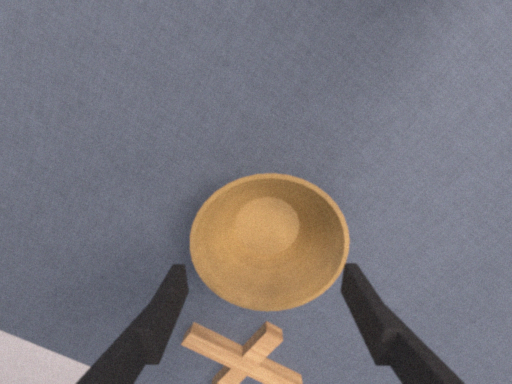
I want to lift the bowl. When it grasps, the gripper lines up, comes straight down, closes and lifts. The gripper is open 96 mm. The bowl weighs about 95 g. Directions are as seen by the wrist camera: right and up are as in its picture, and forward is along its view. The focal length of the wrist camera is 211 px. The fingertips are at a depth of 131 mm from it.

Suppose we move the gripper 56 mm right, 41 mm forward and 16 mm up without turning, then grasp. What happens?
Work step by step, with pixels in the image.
Open fingertips: [272, 238] and [391, 237]
Their height above the table: 33 mm
Way in: clear.
The fingers overlap it by 9 mm from their tips.
Width at the pads: 12 mm
Once gripped, the pads press on it about 20° from head-on.
Weight: about 95 g
Center of mass: [267, 234], 57 mm horizontally from the middle of where it's gripped
That's more twist than the pads can resist.
Answer: It swings in the fingers, since they grip too far from its center of mass.
